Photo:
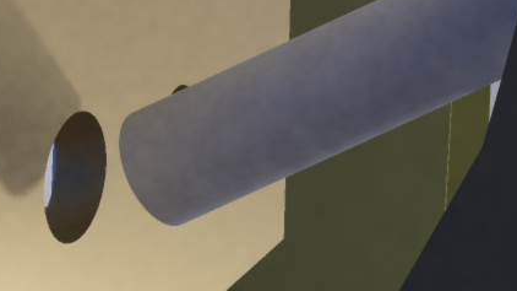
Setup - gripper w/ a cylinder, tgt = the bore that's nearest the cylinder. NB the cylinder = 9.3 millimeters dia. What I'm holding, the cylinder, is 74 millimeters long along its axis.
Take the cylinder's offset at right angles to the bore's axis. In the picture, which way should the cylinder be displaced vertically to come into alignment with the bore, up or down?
Down

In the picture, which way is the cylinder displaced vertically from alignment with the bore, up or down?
Up

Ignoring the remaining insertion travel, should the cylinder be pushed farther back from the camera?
No.

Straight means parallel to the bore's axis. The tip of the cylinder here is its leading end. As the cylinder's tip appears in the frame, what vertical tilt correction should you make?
Tip tilted up

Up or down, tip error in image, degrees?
Down 23.7°

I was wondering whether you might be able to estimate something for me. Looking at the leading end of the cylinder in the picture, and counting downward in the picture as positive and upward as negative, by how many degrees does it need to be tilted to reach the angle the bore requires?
-23.7°

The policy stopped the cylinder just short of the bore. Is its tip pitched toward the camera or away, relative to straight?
Its tip is pitched away from the camera.
